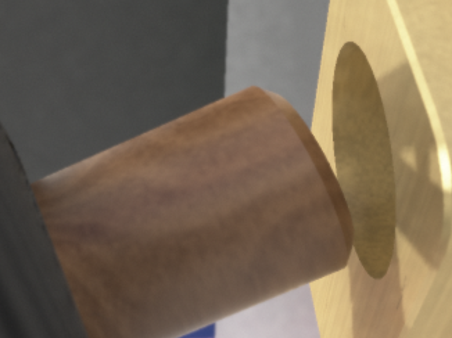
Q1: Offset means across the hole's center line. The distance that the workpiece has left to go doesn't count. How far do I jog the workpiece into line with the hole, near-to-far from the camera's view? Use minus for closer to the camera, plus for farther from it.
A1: +1 mm
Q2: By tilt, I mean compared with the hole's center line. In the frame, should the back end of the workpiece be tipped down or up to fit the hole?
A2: up
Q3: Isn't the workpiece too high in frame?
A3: No
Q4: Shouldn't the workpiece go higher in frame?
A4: Yes
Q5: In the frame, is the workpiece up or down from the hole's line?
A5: It's down from the line in the frame.
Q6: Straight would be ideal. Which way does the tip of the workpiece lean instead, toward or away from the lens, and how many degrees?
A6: Away from the lens, 4°
